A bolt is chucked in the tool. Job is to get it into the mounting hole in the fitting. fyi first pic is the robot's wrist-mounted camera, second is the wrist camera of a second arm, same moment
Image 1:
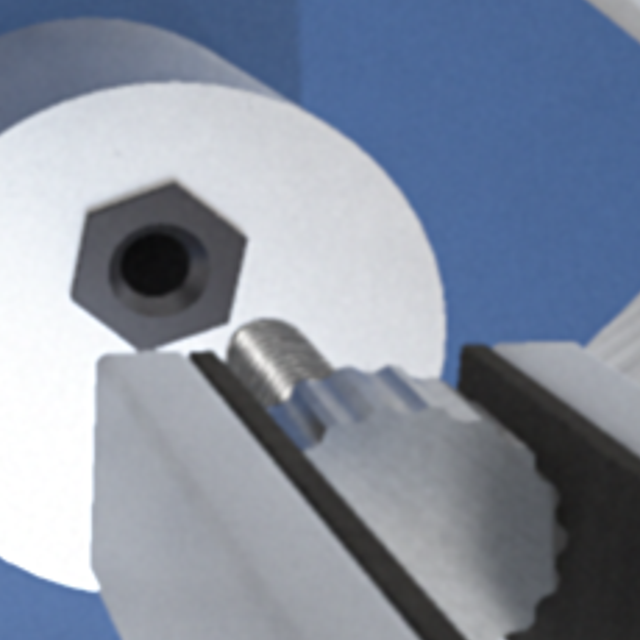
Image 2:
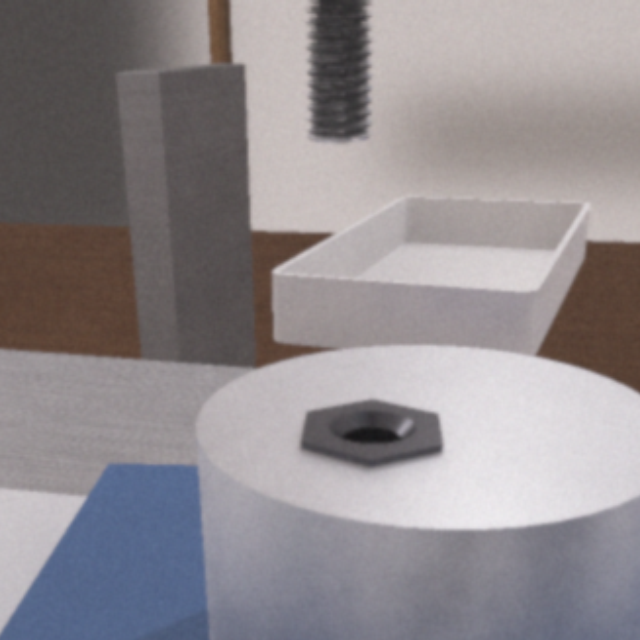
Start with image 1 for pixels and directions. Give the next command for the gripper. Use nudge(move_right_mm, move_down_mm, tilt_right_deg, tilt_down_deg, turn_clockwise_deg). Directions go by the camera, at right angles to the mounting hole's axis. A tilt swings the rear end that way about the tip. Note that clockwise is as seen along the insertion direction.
nudge(2.0, 7.4, 4, 3, 0)
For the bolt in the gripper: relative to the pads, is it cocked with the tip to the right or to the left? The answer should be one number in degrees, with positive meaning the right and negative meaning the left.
7
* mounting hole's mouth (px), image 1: (159, 270)
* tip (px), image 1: (266, 355)
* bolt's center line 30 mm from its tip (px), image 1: (396, 520)
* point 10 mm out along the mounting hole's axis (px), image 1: (183, 302)
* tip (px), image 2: (339, 137)
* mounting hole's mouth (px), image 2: (371, 426)
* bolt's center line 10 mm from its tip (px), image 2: (339, 46)
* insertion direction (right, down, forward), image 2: [0.03, 0.90, 0.43]
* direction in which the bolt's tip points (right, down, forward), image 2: [0.04, 0.86, 0.51]
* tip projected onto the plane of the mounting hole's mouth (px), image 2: (337, 442)
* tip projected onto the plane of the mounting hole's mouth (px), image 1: (147, 214)
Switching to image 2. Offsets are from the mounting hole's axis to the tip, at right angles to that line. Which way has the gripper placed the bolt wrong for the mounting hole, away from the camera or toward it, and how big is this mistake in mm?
Toward the camera, 5.9 mm.
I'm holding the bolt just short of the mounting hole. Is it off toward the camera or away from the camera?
It's off toward the camera.
